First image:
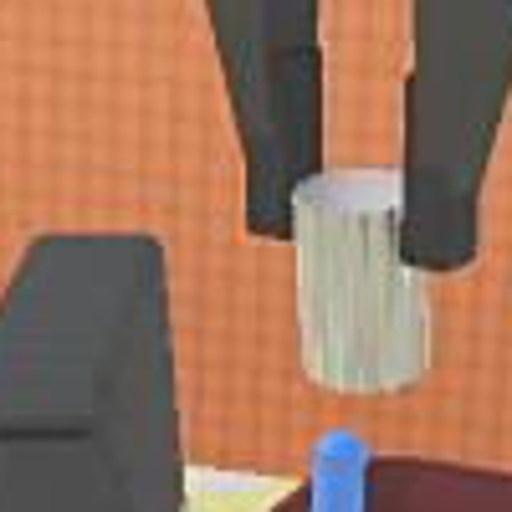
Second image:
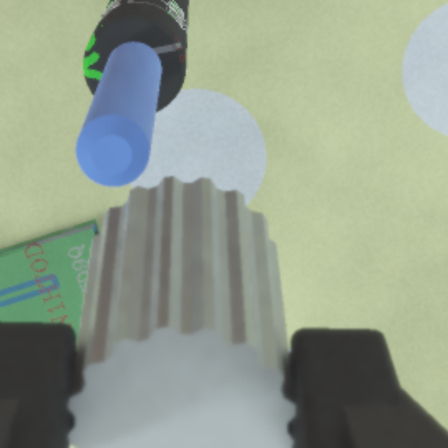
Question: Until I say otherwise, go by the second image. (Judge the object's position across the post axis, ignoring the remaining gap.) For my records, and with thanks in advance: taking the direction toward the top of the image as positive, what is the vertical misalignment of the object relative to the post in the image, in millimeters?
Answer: -5.6 mm
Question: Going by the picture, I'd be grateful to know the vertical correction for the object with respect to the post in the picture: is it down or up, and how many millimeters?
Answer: Up, 5.6 mm
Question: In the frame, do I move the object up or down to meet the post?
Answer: up
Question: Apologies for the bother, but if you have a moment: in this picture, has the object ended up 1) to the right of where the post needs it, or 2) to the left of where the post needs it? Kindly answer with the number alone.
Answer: 1
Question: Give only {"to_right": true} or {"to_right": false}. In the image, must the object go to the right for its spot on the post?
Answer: {"to_right": false}
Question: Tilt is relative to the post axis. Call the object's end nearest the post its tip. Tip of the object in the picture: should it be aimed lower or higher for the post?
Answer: lower
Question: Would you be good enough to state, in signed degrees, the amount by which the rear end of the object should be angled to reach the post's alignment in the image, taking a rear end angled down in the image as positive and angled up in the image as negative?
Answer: -10.9°
